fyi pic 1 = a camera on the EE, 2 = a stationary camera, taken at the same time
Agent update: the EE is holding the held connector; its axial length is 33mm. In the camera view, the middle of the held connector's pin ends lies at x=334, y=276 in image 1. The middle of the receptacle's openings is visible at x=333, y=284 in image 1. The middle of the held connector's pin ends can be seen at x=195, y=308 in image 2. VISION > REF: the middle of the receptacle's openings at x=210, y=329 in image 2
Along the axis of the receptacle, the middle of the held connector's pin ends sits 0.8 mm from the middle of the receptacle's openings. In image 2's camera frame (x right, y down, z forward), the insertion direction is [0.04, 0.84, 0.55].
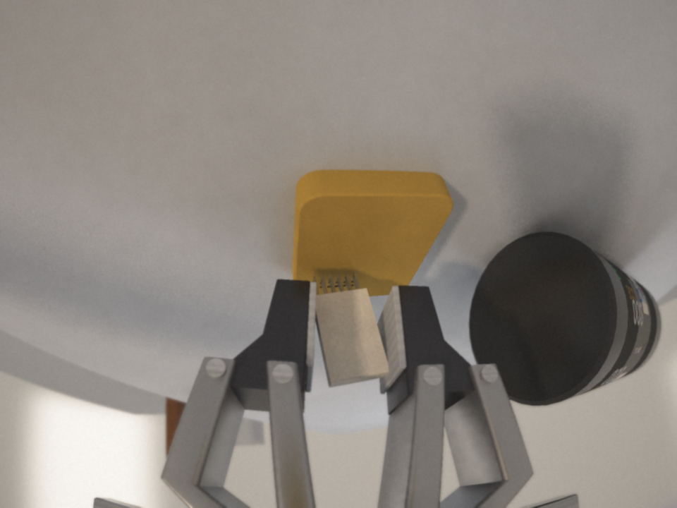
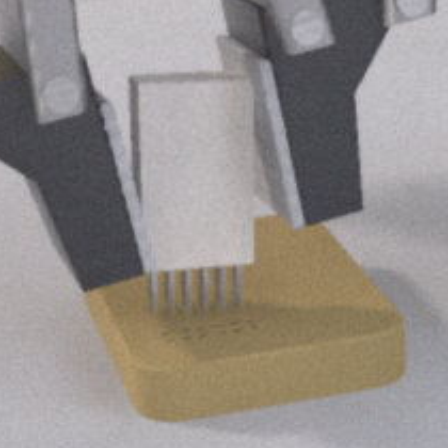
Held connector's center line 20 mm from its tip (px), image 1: x=348, y=335
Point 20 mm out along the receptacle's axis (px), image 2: x=197, y=195
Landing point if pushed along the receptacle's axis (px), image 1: x=334, y=274
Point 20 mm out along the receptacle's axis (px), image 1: x=341, y=342
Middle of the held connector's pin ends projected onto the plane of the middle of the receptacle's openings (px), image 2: x=195, y=313
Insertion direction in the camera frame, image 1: [-0.12, -0.84, 0.54]
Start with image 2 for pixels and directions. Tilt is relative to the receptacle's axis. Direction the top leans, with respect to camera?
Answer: Away from the camera.
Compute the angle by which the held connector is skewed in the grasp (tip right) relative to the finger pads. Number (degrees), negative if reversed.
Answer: -12.3
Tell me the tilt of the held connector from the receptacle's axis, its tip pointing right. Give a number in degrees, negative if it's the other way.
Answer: -4.2
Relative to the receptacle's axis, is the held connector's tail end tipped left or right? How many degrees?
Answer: 4.2 degrees right
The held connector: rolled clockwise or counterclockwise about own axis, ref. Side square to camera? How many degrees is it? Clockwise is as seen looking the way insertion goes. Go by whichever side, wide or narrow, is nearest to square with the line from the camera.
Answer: 14.0 degrees counterclockwise
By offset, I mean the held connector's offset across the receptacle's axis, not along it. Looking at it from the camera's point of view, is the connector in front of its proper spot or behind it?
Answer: behind
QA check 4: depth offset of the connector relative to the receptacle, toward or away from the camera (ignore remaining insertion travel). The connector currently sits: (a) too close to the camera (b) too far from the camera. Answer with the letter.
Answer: b
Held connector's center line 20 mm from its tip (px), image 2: x=192, y=173
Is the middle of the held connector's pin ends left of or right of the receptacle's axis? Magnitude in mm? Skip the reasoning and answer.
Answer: 1.9 mm left
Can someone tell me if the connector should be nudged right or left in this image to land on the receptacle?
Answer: It should be nudged right.
